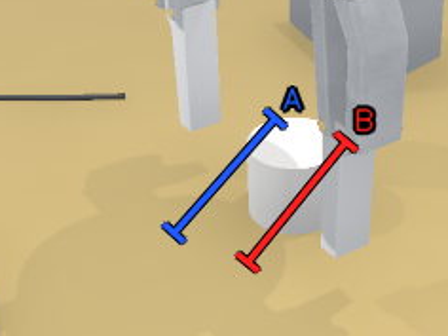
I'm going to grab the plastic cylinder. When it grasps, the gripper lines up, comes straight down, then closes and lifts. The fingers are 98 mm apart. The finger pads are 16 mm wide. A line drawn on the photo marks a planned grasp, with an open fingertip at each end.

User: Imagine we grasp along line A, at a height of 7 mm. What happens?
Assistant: The fingers miss it, and close on air.
